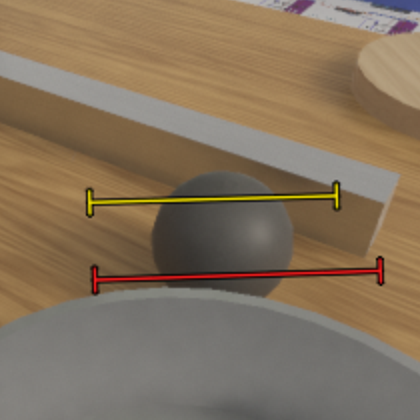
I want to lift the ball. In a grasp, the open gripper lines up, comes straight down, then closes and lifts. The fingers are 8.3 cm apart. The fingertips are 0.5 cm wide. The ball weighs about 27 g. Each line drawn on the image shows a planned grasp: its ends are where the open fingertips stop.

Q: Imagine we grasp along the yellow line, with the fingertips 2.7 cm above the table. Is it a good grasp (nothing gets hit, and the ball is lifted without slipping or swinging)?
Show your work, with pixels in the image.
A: Open fingertips: [89, 202] and [336, 195]
Way in: clear.
The fingers overlap it by 1.3 cm from their tips.
They meet a corner or a slope.
That's too steep for friction to hold.
Answer: No.
